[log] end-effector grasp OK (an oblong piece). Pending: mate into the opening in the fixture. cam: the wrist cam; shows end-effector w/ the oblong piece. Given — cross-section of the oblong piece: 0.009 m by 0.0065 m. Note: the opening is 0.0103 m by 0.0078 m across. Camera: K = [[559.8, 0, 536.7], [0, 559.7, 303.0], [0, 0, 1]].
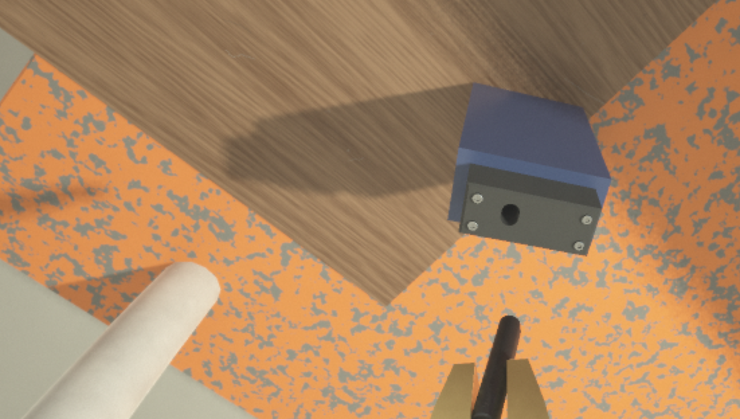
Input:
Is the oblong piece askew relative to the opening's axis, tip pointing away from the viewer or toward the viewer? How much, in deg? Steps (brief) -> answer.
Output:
If it were straight, the oblong piece would be seen about 37° from end-on
It's seen about 35° from end-on
Its back end leans 37 - 35 = 2° toward the viewer, so its tip points away from the viewer
So: 2° away
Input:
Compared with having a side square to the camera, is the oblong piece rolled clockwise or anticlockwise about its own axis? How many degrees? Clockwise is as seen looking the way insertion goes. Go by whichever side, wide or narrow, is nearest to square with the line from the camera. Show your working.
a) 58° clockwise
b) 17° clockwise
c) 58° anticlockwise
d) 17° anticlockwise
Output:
Across its tip, its midline runs from (501, 326) to (519, 326)
Square to the camera, that would run from (501, 324) to (519, 329)
So it's rolled about 17° anticlockwise
So: d
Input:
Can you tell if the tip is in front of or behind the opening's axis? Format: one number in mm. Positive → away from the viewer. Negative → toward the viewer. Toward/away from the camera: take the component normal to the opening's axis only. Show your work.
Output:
Tip at (510, 326), opening at (510, 214)
Gap along the axis ≈ 81.0 mm
Pushed straight in, it lands at (510, 214)
Its miss has a component of 0.7 px toward the viewer
Scale that way ≈ 2.14 px/mm
Offset = 0.7 / 2.14 = 0.3 mm
So: -0.3
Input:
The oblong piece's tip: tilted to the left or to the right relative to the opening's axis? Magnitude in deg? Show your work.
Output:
Tip at (510, 326)
30 mm back along its center line: (493, 389)
If it were straight, that would be at (510, 394)
The difference has a component of 16.7 px to the left
At about 3.79 px/mm, that's 16.7 / 3.79 = 4.4 mm
Its back end leans asin(4.4 / 30) = 8° that way, so its tip points to the right
So: 8° right
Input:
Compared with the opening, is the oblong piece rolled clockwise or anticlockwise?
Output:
anticlockwise
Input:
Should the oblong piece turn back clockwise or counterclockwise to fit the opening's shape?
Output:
clockwise
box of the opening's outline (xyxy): [500, 203, 519, 225]
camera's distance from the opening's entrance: 24.4 cm
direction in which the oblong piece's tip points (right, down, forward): [0.11, -0.52, 0.85]
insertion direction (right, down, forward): [-0.04, -0.56, 0.83]
